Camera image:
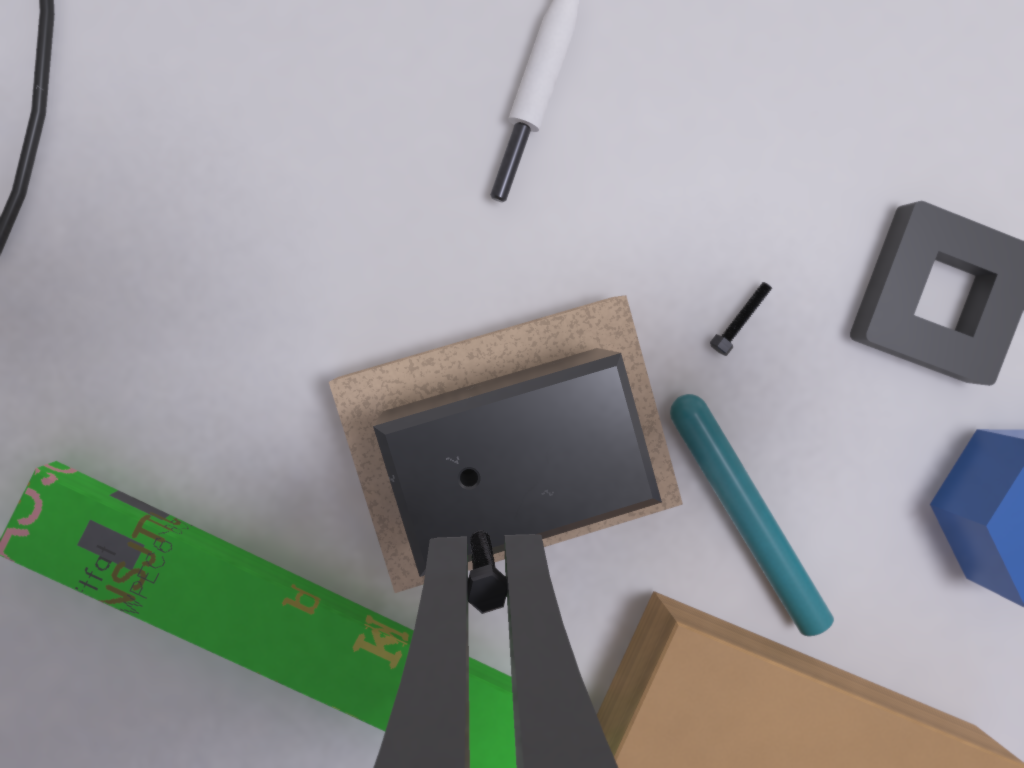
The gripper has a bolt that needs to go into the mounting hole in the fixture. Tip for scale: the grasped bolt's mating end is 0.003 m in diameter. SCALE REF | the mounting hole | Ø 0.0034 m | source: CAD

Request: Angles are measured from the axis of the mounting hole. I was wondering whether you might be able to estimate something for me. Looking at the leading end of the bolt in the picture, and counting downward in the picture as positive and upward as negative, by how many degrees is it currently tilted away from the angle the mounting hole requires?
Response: -2.3°
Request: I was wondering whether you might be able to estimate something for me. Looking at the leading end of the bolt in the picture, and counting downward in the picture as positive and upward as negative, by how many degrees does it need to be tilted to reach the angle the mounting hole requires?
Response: +2.3°
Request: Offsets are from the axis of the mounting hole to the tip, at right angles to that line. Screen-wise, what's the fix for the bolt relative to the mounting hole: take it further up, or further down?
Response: Take it further up on the screen.
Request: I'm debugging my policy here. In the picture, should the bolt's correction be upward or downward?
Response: Upward
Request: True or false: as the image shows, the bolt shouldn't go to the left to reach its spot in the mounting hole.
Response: False
